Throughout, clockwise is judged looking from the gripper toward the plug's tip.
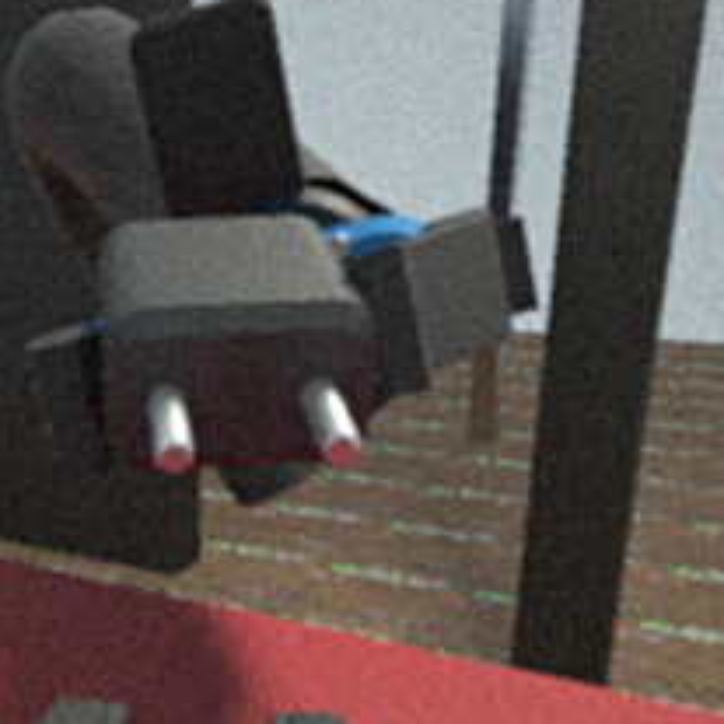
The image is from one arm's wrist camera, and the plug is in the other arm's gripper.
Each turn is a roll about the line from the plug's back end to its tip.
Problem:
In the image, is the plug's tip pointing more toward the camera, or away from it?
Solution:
toward
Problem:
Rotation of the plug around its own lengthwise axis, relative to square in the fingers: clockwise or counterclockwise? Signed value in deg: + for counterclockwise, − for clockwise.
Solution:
17
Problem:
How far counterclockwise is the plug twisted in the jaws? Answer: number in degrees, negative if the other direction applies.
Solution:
17
